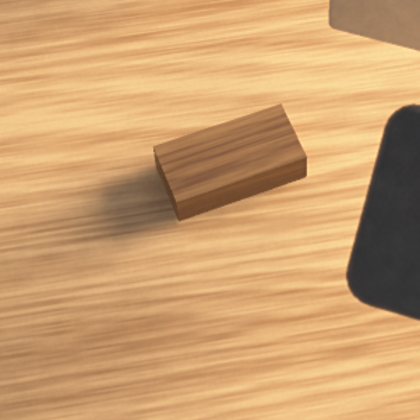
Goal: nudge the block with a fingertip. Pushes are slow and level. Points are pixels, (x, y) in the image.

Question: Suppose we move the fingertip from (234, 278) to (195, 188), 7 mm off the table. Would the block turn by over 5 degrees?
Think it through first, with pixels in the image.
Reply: In the image, it goes mostly up.
The center of mass is at (230, 161).
The push's line passes left of the center of mass.
Pushing up, left of the center of mass, turns it clockwise.
Answer: Yes
